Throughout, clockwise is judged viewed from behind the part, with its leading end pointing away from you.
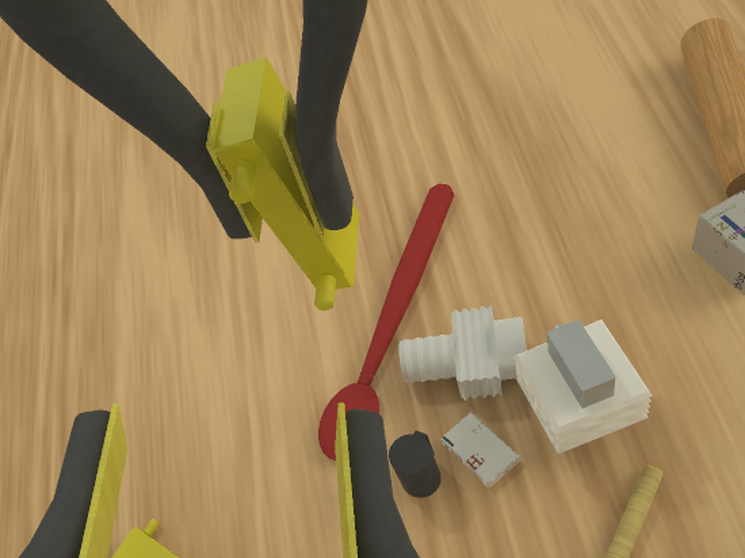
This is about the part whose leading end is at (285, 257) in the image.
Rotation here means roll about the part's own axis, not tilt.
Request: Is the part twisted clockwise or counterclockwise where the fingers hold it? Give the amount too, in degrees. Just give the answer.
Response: 10° clockwise
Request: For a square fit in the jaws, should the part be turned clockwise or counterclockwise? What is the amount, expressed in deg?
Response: 10° counterclockwise
